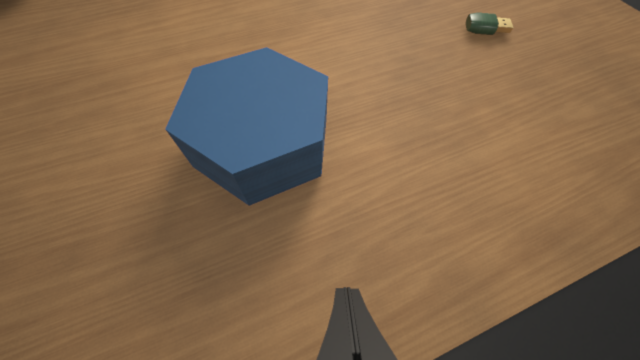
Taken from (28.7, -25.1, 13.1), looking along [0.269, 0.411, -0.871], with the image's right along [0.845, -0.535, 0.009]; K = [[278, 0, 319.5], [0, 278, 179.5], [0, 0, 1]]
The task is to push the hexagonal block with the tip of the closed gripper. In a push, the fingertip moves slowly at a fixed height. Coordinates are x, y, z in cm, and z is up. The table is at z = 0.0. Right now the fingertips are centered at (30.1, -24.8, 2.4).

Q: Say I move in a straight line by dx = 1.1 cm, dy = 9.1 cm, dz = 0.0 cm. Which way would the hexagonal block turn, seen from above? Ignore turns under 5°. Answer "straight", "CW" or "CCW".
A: straight

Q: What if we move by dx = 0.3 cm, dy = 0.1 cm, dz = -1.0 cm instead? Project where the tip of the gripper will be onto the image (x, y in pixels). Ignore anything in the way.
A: (349, 300)

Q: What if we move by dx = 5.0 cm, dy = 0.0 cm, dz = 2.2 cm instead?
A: (475, 209)

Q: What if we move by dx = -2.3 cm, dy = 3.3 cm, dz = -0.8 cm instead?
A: (250, 265)

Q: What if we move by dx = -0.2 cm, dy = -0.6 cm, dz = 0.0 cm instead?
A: (350, 322)
